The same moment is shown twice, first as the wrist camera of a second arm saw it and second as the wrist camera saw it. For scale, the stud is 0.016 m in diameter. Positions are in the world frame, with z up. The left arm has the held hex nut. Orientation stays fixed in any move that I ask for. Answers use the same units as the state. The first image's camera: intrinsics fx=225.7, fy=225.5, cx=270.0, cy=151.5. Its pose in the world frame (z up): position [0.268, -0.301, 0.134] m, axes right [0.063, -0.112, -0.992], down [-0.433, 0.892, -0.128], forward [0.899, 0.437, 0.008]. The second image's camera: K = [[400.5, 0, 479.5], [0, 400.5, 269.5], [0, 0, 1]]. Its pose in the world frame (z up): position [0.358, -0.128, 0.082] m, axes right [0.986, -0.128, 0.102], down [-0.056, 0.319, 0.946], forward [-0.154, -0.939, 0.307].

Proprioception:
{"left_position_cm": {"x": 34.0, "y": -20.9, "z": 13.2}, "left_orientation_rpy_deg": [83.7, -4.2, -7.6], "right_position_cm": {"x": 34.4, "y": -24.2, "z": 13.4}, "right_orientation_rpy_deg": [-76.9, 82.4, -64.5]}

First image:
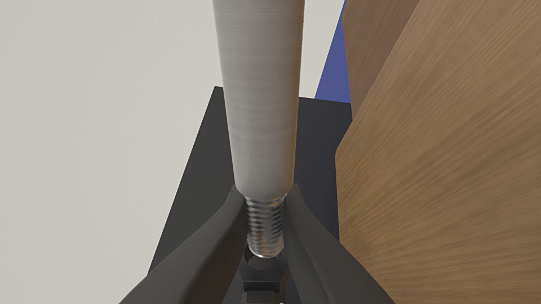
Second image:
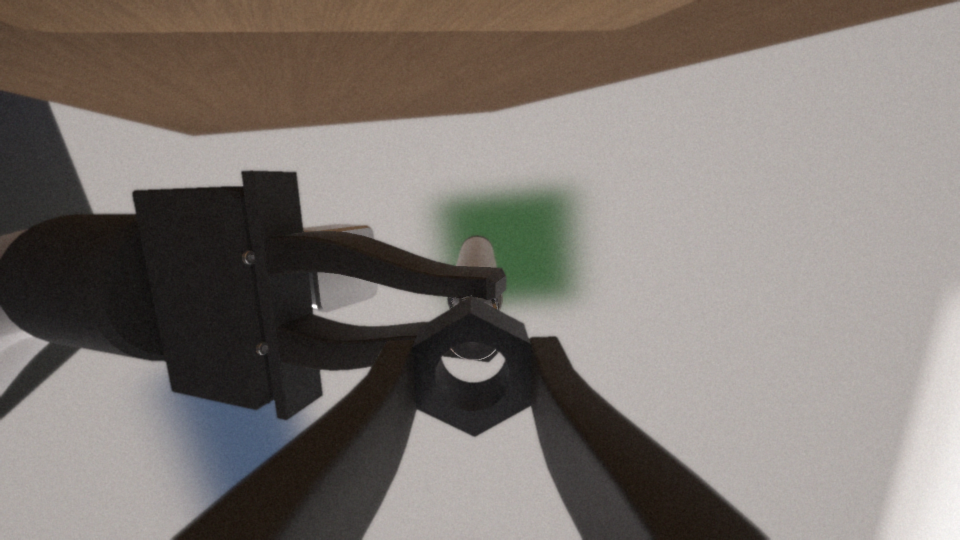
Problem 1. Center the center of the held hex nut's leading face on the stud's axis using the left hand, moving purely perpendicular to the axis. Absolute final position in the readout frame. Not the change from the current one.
{"x": 34.0, "y": -20.9, "z": 13.0}
